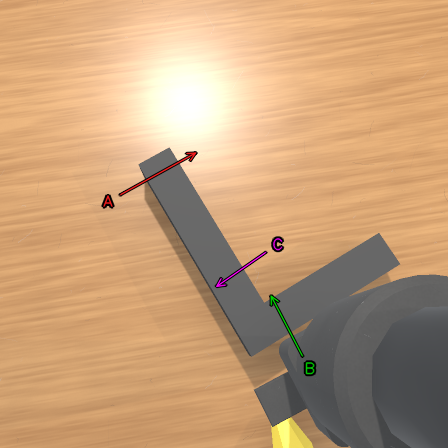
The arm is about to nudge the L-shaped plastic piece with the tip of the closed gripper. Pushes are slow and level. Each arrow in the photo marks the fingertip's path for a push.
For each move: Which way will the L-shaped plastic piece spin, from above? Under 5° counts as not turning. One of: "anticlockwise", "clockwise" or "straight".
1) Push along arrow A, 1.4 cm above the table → clockwise
